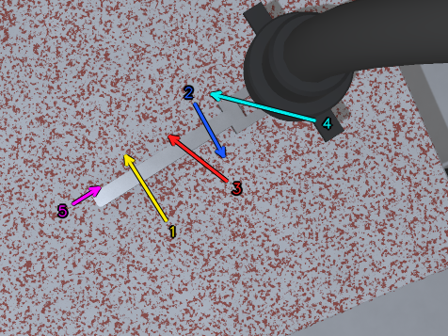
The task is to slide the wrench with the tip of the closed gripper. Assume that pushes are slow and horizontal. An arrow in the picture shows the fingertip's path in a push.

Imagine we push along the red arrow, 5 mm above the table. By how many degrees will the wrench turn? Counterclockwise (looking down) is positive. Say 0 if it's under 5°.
0
